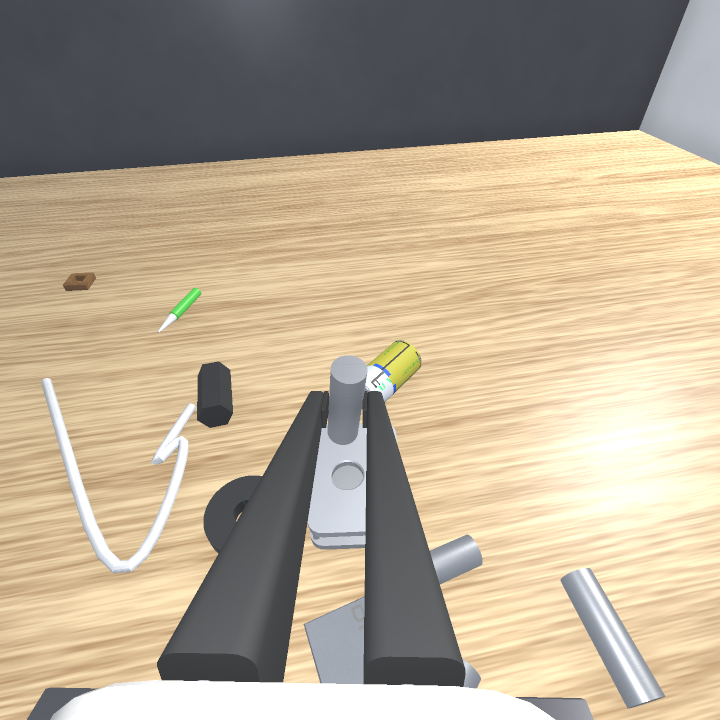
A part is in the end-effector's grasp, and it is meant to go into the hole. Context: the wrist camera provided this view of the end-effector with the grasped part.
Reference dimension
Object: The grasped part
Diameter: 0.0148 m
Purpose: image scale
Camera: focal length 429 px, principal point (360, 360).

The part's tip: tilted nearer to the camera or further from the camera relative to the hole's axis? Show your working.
Tip at (342, 431)
30 mm back along its center line: (346, 395)
If it were straight, that would be at (340, 389)
The difference has a component of 6.1 px nearer to the camera
At about 1.7 px/mm, that's 6.1 / 1.7 = 3.6 mm
Its upper end leans asin(3.6 / 30) = 7° that way, so its tip points further from the camera
Final answer: Further

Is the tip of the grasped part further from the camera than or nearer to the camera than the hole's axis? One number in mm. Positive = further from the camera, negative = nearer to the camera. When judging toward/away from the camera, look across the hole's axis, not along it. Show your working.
Tip at (342, 431), hole at (347, 474)
Gap along the axis ≈ 32.1 mm
Pushed straight in, it lands at (345, 468)
Its miss has a component of 6.4 px further from the camera
Scale that way ≈ 1.64 px/mm
Offset = 6.4 / 1.64 = 3.9 mm
Final answer: 3.9

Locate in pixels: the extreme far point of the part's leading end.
(342, 418)

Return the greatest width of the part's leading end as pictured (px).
30 px

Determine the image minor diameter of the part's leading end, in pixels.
26 px

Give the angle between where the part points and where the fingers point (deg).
66 deg

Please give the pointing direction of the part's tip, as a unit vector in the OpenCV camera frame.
[-0.08, 0.65, 0.76]
